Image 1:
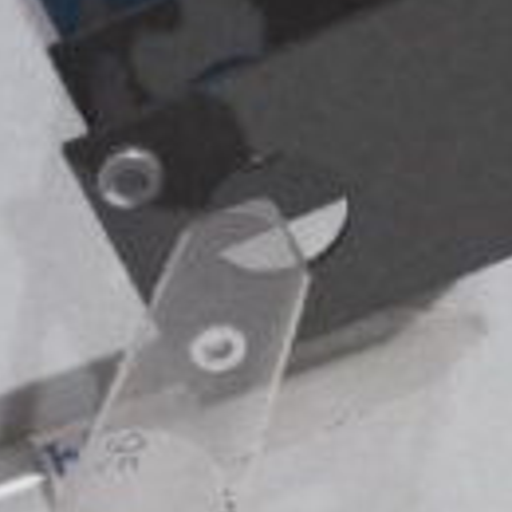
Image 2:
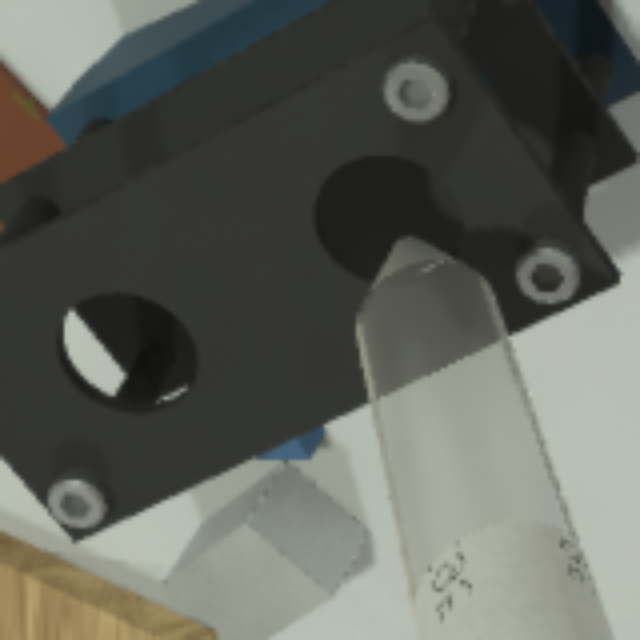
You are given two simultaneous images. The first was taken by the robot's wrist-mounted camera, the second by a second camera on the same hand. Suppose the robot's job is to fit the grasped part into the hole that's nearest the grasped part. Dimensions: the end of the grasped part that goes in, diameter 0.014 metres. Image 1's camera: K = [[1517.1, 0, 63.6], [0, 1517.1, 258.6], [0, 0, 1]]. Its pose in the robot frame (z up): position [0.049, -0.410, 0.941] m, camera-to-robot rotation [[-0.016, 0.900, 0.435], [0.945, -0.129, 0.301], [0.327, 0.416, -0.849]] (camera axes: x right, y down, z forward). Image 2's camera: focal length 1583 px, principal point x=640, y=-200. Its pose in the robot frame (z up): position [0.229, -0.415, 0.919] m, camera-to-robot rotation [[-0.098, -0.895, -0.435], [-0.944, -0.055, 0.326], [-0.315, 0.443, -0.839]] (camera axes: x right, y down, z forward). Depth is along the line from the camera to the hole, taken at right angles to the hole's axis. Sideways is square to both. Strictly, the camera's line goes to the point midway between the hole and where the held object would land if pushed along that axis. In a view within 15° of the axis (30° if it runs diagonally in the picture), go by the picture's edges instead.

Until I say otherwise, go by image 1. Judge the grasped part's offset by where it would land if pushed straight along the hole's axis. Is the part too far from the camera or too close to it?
Too close to the camera, by 3.0 mm.
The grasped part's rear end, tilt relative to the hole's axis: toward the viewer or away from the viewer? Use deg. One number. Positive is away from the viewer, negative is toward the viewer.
-9.2
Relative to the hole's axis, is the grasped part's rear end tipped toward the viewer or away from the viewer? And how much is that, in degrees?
Toward, 9.2°
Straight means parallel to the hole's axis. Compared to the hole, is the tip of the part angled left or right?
Right.
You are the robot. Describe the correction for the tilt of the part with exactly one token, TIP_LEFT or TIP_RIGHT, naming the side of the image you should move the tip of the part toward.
TIP_LEFT
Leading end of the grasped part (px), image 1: x=262, y=212
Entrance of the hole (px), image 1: x=278, y=218
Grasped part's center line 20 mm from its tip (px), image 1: x=224, y=311
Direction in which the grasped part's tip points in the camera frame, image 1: [0.29, -0.51, 0.81]
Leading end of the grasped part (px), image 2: x=408, y=251
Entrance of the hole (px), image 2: x=388, y=221
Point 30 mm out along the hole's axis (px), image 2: x=310, y=414
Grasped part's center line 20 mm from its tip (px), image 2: x=440, y=368
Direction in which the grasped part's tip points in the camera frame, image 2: [-0.29, -0.29, 0.91]
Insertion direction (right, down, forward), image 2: [0.08, -0.32, 0.94]
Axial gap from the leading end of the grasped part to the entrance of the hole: 2.3 mm
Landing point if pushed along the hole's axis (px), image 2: x=413, y=238
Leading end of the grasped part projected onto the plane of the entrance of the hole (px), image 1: x=258, y=201
